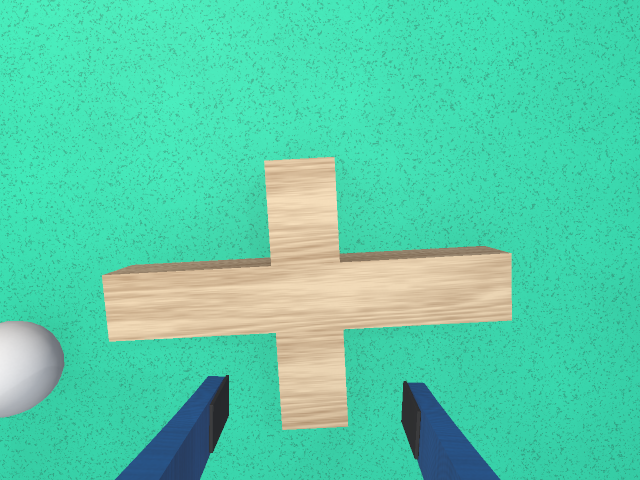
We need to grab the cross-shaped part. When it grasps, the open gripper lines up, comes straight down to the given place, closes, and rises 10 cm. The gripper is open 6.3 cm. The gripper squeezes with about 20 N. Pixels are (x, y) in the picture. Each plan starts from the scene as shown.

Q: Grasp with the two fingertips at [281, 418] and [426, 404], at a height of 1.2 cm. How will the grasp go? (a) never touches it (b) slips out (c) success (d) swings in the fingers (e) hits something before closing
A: c

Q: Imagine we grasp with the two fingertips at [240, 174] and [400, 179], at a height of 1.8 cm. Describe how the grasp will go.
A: It's held firmly, and lifts cleanly.

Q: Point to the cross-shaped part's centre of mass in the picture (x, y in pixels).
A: [308, 290]

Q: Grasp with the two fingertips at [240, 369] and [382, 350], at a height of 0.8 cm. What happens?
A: It's held firmly, and lifts cleanly.

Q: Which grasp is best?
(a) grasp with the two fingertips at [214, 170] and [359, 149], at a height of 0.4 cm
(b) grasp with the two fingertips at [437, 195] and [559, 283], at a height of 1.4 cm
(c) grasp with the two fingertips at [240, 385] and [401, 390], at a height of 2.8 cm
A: (a)

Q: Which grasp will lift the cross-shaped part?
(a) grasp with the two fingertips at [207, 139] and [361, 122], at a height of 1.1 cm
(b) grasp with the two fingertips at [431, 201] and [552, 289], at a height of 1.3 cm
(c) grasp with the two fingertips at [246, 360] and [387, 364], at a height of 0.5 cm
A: (c)

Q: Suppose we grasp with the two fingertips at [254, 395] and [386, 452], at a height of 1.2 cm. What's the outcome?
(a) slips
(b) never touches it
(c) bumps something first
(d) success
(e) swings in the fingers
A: a

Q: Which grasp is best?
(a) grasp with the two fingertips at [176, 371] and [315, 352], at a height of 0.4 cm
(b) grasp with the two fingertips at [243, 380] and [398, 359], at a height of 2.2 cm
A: (b)
